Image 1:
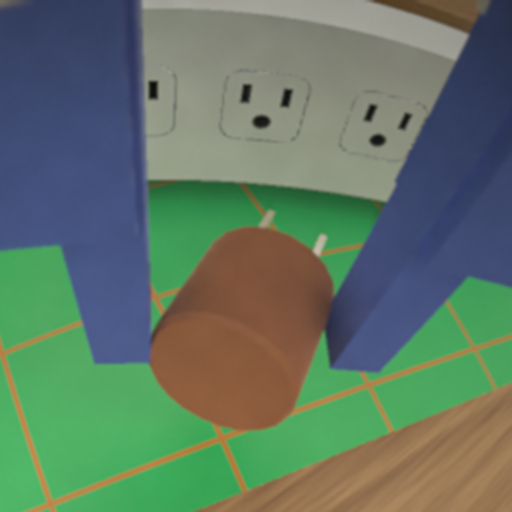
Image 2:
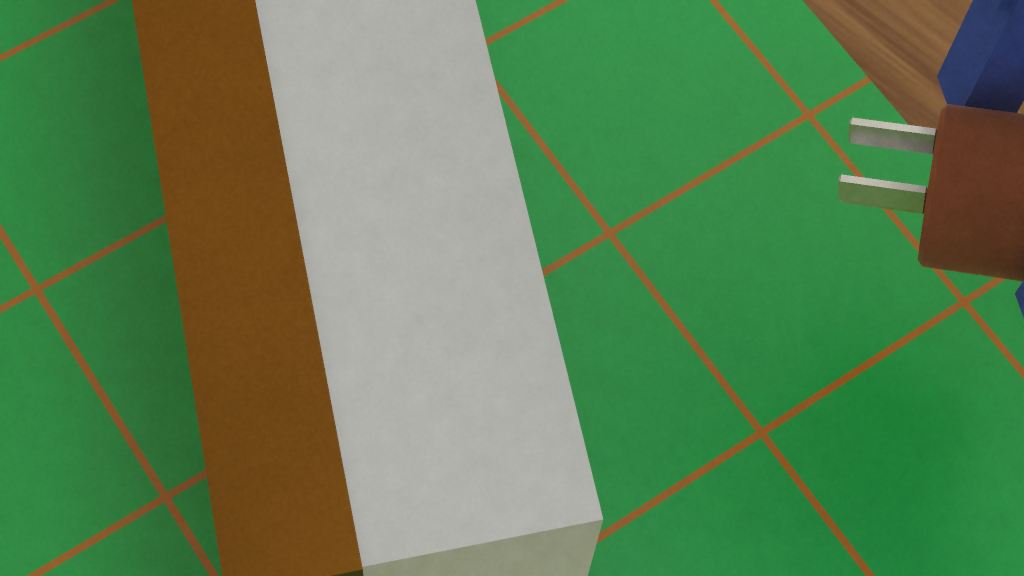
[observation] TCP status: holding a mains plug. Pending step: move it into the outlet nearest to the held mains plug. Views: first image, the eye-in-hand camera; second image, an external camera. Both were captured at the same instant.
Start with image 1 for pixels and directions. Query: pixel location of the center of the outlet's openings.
(264, 108)
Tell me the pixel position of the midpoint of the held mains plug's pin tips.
(287, 247)
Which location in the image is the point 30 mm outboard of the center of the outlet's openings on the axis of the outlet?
(277, 162)
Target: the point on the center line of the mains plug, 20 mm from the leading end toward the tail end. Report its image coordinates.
(261, 296)
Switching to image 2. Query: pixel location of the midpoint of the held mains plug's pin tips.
(842, 173)
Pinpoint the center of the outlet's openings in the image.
(500, 224)
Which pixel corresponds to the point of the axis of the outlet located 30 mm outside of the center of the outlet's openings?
(657, 196)
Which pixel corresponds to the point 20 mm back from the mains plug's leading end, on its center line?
(951, 188)
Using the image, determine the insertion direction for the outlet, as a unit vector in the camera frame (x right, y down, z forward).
[-0.98, 0.18, -0.12]
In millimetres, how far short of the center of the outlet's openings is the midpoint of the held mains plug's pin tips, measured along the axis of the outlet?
65.0 mm
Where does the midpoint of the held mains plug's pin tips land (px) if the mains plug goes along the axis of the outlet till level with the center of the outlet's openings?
(503, 233)
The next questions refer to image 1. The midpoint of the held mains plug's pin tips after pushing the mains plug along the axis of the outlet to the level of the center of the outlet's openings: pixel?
(256, 104)
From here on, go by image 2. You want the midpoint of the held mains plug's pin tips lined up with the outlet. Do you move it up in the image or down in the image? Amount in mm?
1.8 mm up
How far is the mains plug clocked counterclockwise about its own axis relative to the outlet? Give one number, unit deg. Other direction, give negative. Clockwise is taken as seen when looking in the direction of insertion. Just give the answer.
-5
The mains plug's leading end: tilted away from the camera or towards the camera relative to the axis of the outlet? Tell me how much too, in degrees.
21° away
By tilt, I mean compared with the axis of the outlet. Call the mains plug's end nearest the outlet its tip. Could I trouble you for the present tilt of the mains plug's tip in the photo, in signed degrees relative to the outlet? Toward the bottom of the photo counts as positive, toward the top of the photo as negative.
-18°
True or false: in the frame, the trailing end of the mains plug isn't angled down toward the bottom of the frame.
False
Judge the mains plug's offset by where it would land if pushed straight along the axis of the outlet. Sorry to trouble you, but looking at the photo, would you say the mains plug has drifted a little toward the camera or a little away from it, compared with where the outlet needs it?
toward
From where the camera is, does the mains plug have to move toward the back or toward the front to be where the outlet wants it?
back
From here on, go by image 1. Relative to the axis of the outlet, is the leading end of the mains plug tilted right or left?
right
